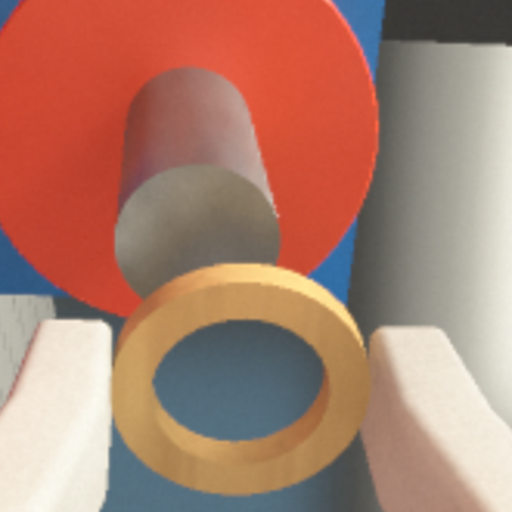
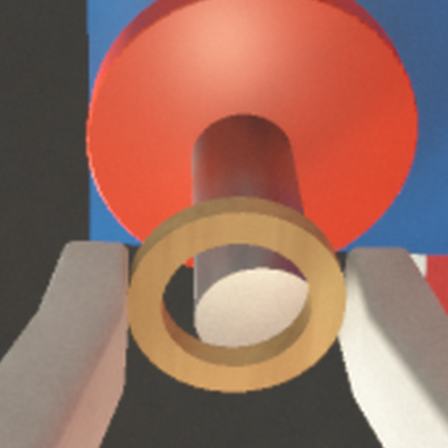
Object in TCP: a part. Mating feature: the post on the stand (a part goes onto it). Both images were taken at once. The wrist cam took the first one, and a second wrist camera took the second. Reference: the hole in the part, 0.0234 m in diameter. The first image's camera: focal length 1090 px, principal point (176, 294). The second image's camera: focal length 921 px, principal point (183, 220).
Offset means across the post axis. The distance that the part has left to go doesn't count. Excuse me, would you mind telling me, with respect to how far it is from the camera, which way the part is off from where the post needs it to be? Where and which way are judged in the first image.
Too far from the camera
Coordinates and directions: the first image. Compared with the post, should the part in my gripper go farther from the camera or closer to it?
It should go closer to the camera.
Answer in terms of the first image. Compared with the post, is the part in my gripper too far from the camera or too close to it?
It's too far from the camera.
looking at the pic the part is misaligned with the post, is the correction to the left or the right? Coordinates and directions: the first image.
to the left
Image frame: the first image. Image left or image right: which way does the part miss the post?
Image right
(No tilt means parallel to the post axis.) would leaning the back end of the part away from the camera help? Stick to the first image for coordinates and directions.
no
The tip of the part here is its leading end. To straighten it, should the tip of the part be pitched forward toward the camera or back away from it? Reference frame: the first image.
The tip should be pitched back away from the camera.
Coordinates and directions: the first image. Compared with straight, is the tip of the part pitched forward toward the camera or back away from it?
The tip is pitched forward toward the camera.
